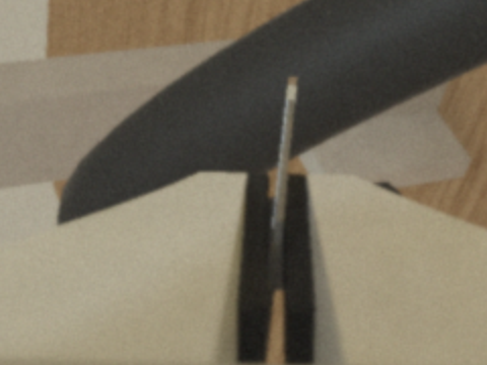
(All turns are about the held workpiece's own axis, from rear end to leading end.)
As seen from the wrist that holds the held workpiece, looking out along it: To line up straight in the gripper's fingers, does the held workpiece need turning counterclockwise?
yes

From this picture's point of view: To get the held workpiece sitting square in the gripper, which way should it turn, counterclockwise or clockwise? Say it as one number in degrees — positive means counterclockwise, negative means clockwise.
+5

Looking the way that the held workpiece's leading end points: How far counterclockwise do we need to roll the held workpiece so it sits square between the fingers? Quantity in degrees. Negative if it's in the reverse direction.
+5
